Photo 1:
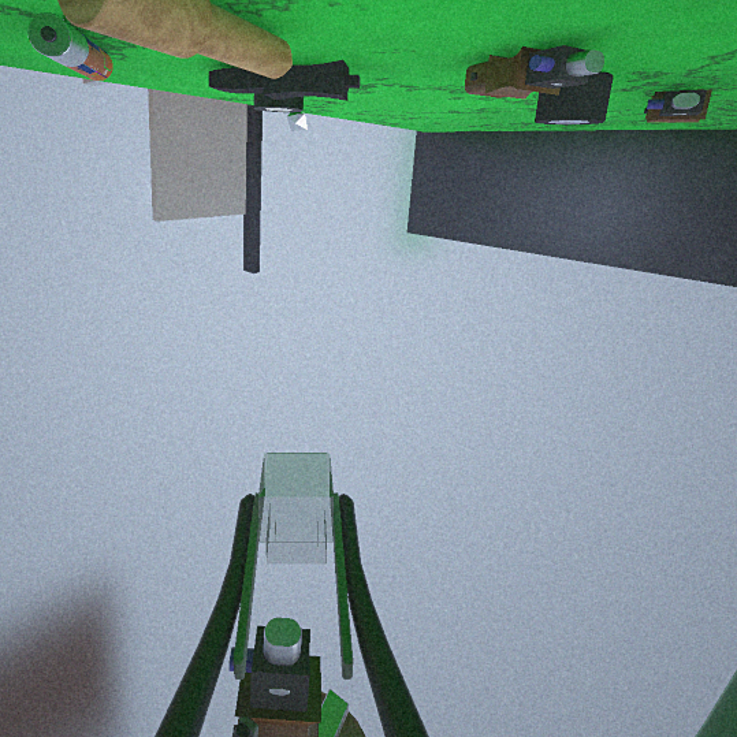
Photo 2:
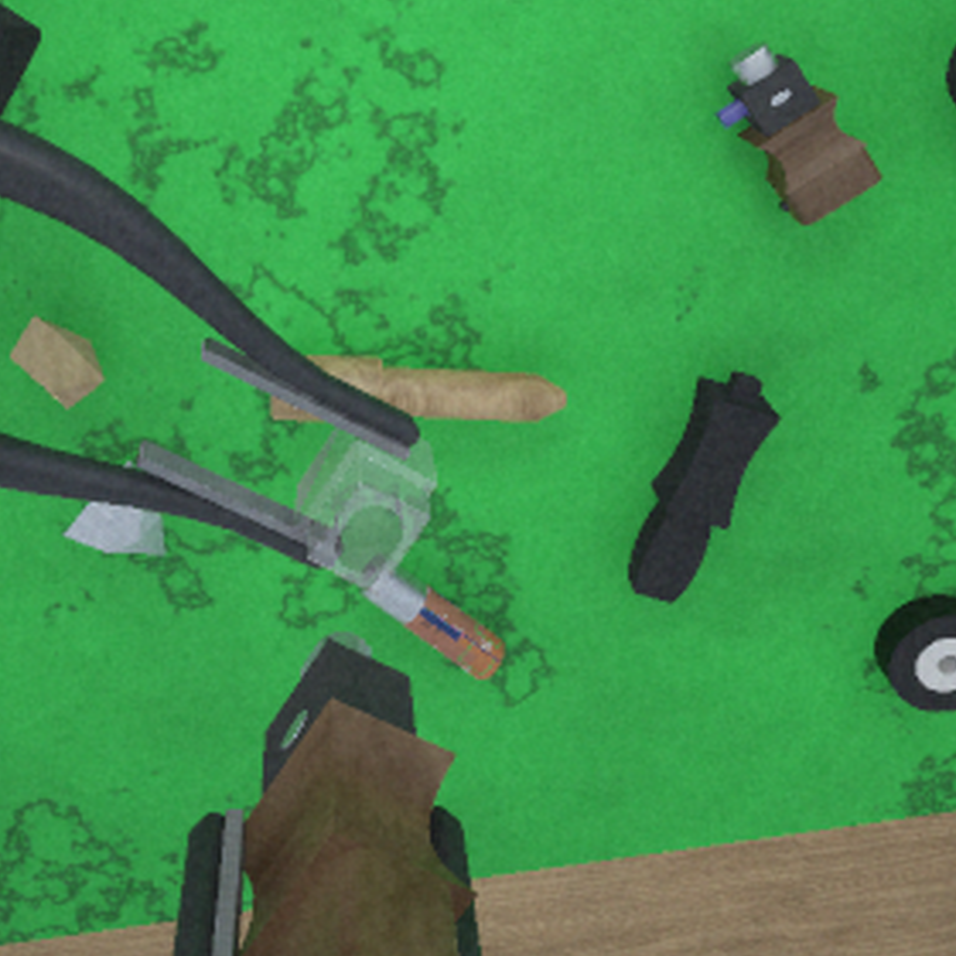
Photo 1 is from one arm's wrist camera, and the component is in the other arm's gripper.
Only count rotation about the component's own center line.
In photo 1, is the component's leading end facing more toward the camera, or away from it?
Toward

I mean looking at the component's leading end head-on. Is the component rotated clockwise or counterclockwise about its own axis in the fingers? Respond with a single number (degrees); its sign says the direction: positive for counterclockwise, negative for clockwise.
31
